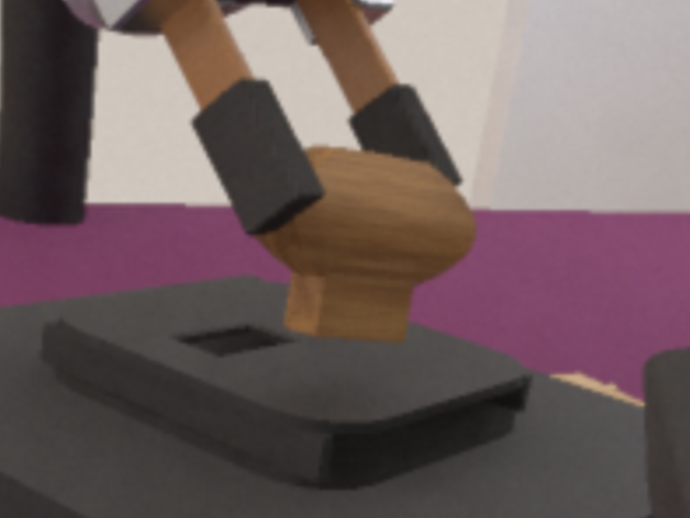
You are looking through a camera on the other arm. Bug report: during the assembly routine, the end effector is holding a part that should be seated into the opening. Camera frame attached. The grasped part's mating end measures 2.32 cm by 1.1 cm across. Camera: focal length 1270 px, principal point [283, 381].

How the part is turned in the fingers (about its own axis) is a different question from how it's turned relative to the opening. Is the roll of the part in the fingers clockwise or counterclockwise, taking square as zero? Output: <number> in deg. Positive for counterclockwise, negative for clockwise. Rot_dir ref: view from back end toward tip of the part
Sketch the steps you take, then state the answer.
Across its tip, its midline runs from [301, 332] to [385, 339]
Square in the fingers, that would run from [315, 335] to [371, 336]
So it's rolled about 20° clockwise
Answer: -20
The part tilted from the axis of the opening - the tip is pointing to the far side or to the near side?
near side
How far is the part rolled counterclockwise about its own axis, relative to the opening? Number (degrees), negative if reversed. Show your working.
Across its tip, its midline runs from [301, 332] to [385, 339]
Matched to the opening, that would run from [313, 335] to [374, 336]
So it's rolled about 16° clockwise
Answer: -16
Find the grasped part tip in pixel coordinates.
[344, 336]
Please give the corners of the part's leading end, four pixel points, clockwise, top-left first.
[286, 328], [369, 335], [401, 343], [317, 336]
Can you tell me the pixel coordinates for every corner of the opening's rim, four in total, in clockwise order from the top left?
[170, 336], [249, 322], [296, 339], [219, 355]
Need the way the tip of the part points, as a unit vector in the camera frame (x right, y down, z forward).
[-0.14, 0.98, 0.13]
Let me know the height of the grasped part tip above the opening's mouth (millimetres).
9.5 mm
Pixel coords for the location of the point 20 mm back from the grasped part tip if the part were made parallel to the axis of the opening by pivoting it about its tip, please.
[360, 240]
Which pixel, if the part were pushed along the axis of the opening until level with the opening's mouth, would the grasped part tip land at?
[337, 379]
